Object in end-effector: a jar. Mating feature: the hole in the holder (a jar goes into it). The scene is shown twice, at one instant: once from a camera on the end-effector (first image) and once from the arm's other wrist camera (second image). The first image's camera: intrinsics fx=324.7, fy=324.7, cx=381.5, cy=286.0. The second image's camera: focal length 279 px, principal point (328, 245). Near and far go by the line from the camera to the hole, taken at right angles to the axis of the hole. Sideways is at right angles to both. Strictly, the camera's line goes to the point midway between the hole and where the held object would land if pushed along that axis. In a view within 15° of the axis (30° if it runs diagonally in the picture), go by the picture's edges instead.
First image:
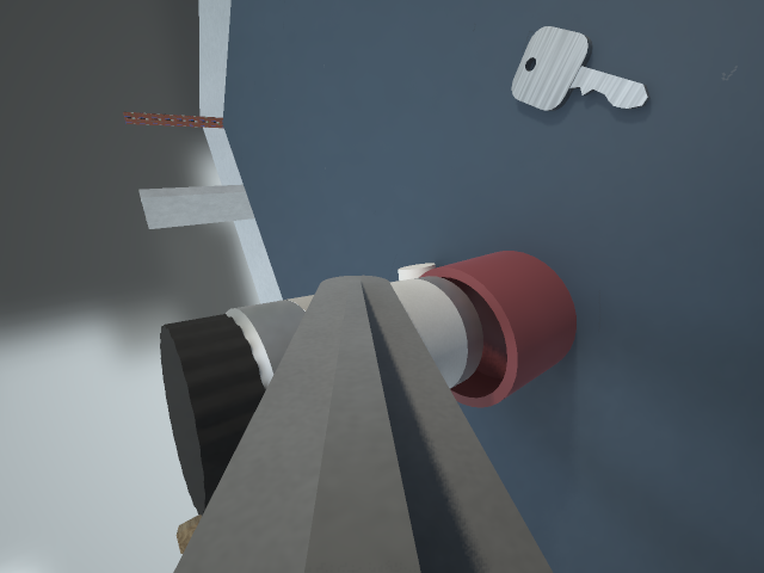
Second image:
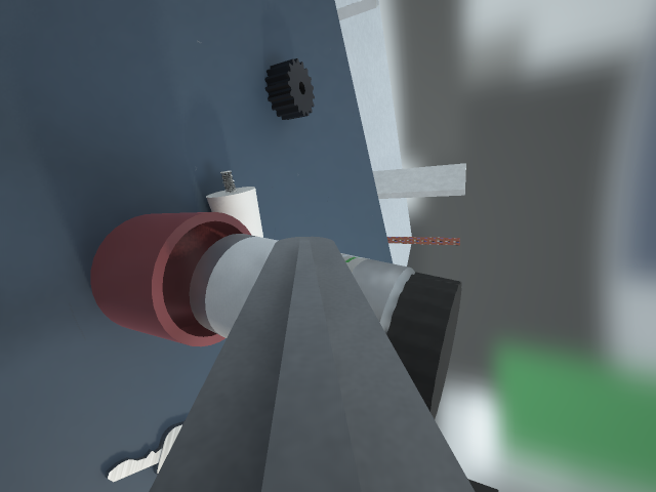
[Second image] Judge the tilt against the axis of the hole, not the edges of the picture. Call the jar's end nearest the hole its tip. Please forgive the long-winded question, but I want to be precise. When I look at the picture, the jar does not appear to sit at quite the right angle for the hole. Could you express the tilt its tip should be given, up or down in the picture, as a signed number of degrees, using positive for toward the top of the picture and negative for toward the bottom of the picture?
-8°
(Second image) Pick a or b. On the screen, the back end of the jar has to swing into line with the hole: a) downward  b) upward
b
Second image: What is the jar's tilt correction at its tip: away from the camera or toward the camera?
The tip needs 3° toward the camera.
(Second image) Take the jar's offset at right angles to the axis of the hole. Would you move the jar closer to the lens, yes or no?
Yes
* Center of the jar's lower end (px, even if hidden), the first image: (437, 329)
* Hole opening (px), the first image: (452, 337)
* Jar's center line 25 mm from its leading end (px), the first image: (389, 345)
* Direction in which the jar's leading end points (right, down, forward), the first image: [0.75, -0.13, 0.65]
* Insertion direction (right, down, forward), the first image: [0.81, -0.22, 0.54]
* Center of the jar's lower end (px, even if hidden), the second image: (232, 281)
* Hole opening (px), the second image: (217, 278)
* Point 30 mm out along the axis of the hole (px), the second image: (277, 284)
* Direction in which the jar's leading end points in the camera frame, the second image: [-0.85, -0.16, 0.50]
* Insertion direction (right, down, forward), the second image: [-0.90, -0.03, 0.44]
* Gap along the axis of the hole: 2.9 mm
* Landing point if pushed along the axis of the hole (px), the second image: (227, 280)
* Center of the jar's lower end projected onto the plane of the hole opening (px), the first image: (443, 327)
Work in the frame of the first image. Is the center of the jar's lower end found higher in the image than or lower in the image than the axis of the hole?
Higher
